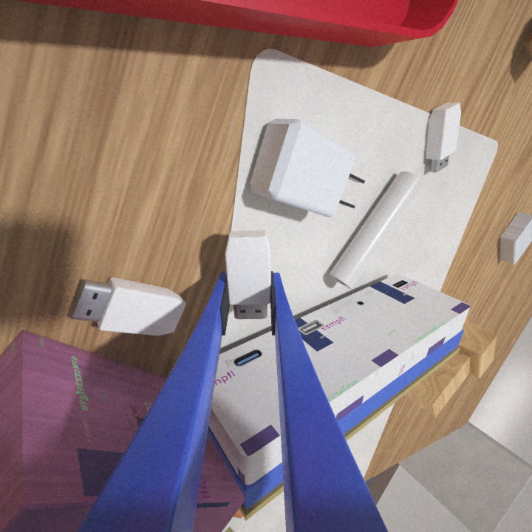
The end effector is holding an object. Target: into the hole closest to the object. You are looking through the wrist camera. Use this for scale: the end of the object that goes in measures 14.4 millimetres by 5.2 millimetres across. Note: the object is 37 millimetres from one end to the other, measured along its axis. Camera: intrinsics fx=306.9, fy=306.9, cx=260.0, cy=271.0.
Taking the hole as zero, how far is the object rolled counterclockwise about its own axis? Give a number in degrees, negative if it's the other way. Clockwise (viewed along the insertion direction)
-34
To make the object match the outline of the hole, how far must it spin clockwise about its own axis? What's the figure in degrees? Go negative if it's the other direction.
-34
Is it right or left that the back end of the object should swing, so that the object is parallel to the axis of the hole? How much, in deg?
1° right
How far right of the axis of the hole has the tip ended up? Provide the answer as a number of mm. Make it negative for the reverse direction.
1.8
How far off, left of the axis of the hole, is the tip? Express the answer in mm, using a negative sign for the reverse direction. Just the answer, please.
-1.8
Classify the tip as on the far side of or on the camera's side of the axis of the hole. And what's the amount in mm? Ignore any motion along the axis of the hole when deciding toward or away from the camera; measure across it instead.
2.8 mm to the camera's side
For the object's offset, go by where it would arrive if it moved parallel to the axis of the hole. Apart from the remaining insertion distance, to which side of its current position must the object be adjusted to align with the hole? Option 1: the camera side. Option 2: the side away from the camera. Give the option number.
2
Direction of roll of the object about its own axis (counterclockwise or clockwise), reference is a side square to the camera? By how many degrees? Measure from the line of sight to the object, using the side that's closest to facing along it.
3° clockwise
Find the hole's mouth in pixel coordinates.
(248, 357)
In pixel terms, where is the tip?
(250, 316)
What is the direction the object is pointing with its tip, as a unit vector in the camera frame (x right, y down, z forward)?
[0.02, 0.90, 0.43]
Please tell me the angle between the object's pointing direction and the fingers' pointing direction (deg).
94
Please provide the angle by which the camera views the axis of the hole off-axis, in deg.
46
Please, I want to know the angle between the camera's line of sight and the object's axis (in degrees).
56
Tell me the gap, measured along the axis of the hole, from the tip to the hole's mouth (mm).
26.4
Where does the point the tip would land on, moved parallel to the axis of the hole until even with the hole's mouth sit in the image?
(252, 361)
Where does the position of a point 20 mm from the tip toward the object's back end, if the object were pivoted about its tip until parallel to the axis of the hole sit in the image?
(249, 275)
